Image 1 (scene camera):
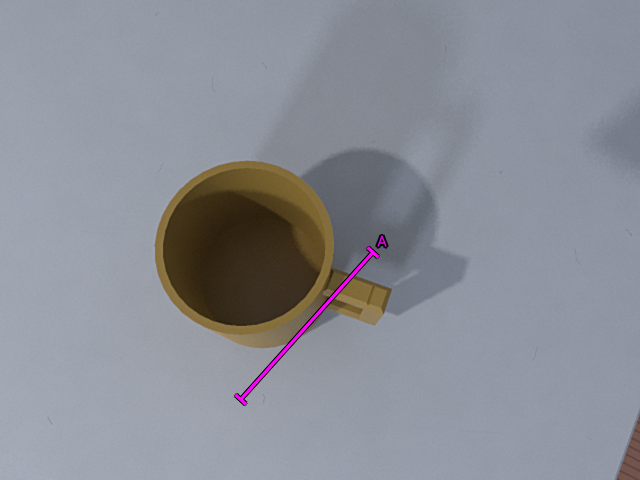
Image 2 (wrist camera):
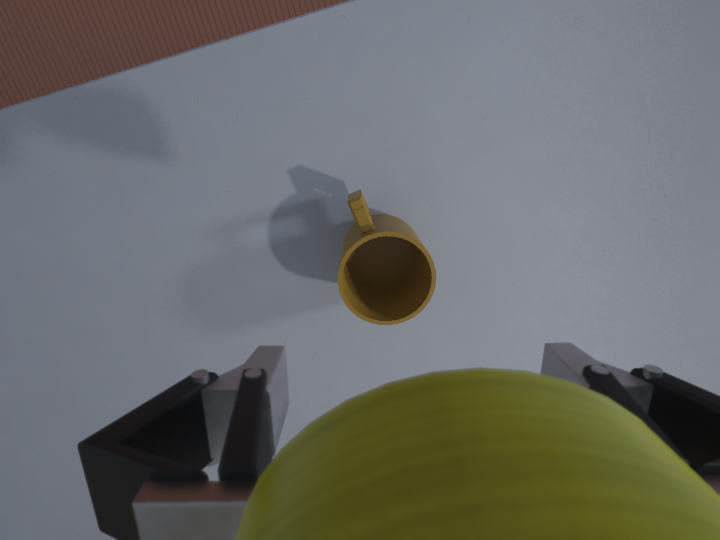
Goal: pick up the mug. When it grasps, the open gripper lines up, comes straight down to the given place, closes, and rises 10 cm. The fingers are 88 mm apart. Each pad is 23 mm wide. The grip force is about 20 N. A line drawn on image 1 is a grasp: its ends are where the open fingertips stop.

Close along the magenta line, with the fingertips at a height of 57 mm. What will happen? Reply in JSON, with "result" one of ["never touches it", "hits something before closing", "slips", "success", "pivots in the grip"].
{"result": "success"}
